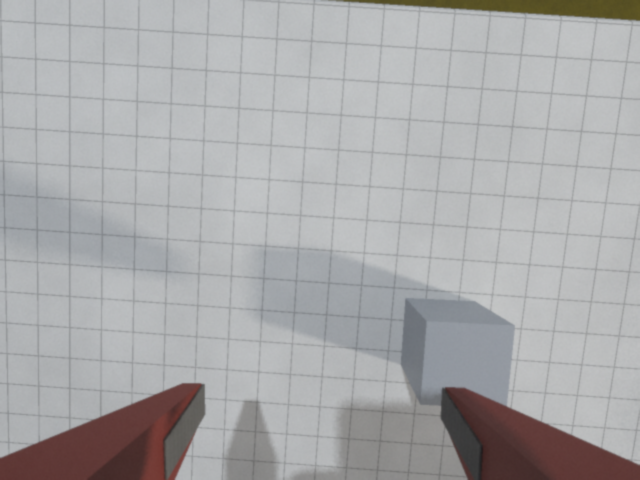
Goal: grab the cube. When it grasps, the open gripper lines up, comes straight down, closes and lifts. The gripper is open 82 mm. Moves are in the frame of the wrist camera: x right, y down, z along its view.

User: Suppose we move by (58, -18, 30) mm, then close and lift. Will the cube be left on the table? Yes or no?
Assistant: No

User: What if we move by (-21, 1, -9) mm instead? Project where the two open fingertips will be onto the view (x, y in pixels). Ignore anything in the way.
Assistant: (131, 416) and (386, 420)
